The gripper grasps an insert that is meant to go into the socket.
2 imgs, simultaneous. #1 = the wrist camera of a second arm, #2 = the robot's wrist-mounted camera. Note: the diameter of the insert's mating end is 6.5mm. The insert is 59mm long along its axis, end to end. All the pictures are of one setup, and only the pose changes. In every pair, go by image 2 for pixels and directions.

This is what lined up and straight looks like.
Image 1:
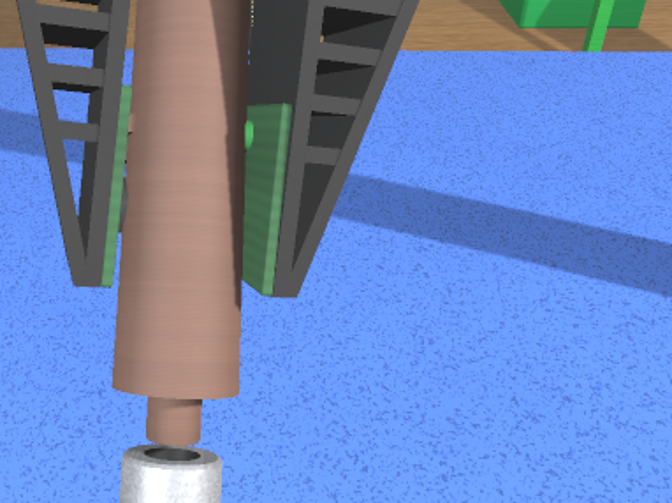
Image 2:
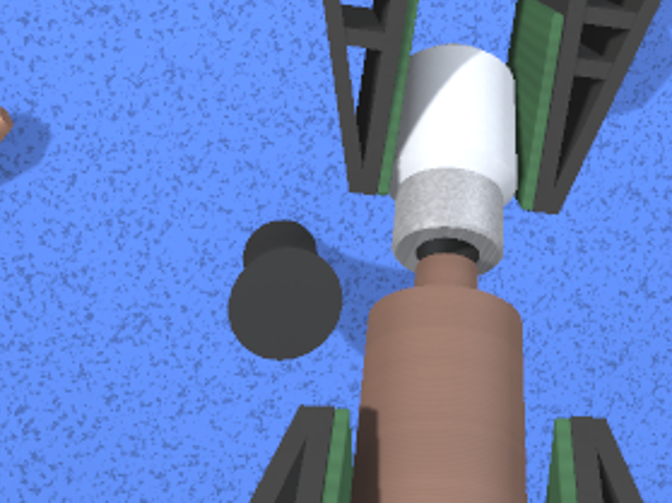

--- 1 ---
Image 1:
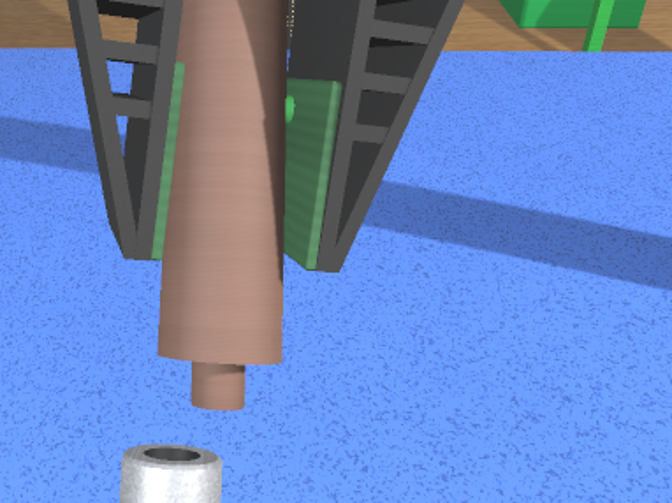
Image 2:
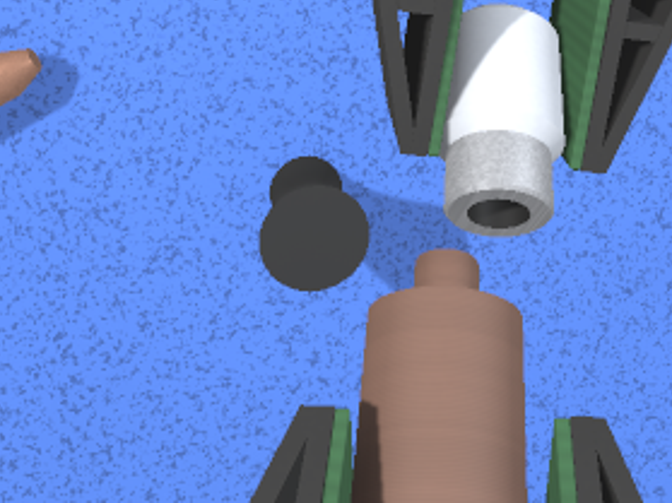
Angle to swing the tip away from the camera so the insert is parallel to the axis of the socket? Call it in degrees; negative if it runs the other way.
-0.4

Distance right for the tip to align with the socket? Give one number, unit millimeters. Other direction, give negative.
+5

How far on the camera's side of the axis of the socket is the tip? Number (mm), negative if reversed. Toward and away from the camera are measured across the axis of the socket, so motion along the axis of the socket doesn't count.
0
